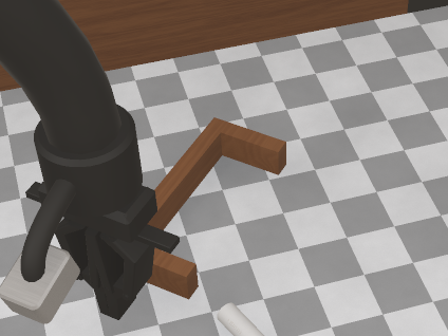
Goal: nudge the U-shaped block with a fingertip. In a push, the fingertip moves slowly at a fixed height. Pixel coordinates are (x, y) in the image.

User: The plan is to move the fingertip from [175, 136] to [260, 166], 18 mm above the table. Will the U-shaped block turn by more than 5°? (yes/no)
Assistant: yes
